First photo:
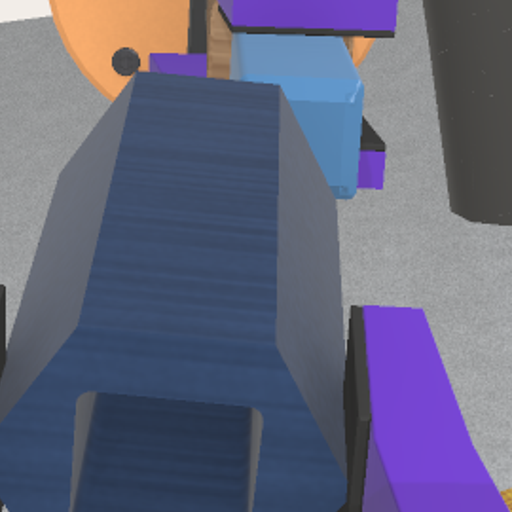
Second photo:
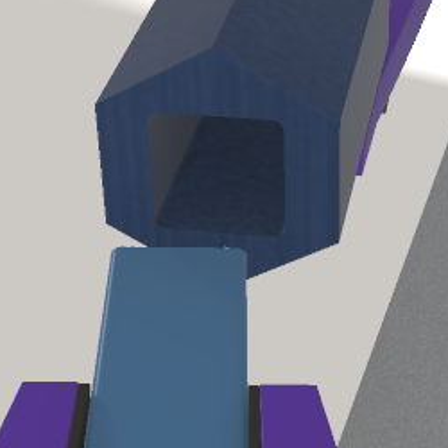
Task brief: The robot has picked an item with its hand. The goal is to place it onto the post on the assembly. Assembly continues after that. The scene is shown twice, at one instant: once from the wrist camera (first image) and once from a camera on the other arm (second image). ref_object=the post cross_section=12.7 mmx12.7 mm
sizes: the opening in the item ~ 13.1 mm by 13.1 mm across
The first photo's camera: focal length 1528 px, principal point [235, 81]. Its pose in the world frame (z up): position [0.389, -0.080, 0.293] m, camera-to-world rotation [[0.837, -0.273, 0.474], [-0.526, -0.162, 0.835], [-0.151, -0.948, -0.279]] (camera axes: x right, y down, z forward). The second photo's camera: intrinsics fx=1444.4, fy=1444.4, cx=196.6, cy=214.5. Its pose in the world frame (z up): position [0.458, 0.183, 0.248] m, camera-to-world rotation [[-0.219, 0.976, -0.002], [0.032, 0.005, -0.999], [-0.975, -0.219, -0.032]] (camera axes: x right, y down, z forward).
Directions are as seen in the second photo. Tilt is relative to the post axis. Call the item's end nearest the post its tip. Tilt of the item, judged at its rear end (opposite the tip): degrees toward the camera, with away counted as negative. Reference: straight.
3°
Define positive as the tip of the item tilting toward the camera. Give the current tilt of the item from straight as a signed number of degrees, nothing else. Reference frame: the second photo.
-3
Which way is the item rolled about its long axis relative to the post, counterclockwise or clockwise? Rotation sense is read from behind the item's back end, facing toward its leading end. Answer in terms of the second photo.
Clockwise
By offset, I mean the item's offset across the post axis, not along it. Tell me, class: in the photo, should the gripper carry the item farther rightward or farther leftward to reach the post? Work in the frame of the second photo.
It should carry it farther leftward.
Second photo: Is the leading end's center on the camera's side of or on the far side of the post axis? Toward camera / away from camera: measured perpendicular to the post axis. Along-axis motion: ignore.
Camera's side
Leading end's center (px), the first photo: [198, 186]
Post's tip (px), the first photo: [299, 142]
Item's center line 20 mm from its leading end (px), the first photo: [185, 294]
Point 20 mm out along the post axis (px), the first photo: [313, 201]
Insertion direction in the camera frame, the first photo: [-0.02, -0.22, 0.98]
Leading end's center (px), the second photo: [217, 176]
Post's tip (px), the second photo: [179, 292]
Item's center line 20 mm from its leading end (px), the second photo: [255, 80]
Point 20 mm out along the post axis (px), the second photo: [186, 189]
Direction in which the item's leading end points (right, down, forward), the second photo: [-0.22, 0.54, -0.82]
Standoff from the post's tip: 5.1 mm
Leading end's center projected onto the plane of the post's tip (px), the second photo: [216, 203]
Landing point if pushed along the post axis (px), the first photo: [198, 171]
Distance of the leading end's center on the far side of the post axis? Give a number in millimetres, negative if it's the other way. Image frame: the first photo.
1.9
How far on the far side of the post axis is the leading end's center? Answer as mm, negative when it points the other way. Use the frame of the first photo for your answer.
1.9
